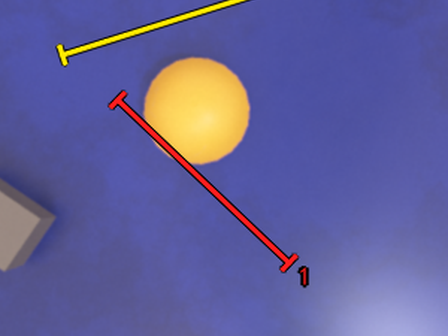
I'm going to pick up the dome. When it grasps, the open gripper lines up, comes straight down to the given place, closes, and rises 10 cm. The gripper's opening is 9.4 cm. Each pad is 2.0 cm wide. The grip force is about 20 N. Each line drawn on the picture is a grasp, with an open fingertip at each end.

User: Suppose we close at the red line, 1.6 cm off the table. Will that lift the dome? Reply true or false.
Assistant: false
